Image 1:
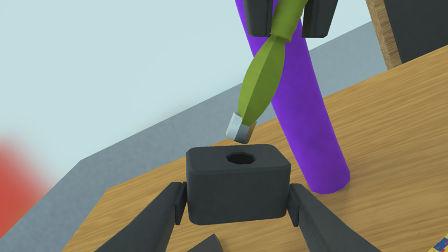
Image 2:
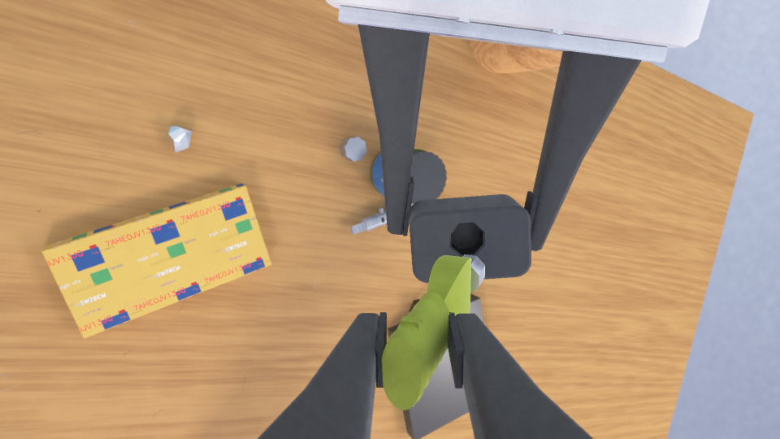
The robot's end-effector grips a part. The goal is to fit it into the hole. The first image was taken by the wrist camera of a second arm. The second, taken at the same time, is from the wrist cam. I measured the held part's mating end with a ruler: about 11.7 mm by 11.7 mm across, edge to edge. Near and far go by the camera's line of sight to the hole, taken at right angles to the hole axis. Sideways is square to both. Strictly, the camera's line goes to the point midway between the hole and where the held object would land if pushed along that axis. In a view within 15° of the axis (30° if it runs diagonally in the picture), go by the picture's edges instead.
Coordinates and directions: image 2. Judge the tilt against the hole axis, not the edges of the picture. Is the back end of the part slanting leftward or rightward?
It slants leftward.

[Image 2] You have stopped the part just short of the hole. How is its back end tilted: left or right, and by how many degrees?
Left, 19°

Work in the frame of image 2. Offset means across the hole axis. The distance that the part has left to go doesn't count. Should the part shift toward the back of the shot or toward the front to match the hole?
Toward the front

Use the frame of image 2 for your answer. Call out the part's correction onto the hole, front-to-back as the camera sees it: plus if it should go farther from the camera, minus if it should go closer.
-9.8 mm
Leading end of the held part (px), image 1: (236, 138)
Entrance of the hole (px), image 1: (241, 157)
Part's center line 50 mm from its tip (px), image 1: (274, 44)
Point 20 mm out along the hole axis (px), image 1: (242, 118)
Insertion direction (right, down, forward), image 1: [-0.02, 0.95, 0.31]
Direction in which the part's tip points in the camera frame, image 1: [-0.35, 0.91, 0.22]
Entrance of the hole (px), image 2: (467, 239)
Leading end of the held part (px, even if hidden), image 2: (470, 268)
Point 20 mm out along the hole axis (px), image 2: (473, 254)
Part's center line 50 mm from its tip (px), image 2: (435, 322)
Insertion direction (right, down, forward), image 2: [0.03, -0.22, 0.97]
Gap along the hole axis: 6.0 mm
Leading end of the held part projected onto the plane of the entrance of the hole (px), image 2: (468, 264)
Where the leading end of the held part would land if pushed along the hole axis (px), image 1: (236, 149)

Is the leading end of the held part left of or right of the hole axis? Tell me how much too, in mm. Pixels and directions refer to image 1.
Left, 2.6 mm
